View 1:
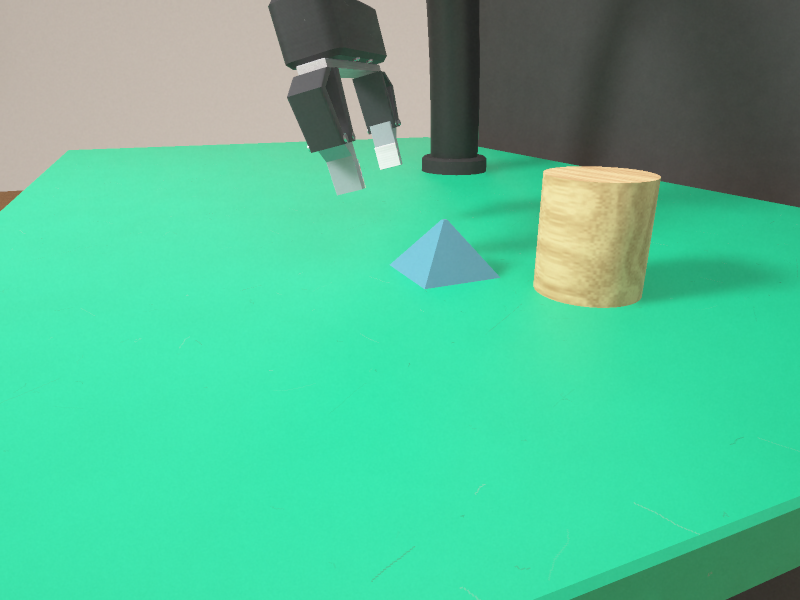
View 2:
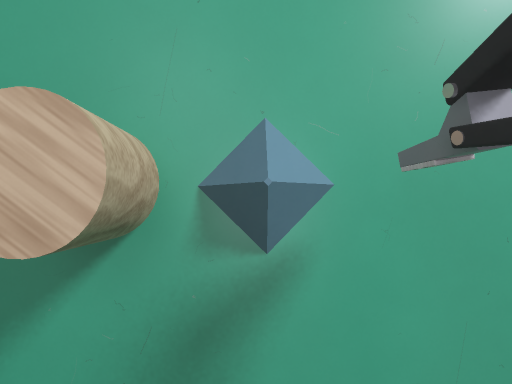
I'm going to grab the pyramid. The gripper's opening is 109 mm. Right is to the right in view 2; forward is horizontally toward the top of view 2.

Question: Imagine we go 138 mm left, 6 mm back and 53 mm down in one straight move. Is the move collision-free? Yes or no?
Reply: No
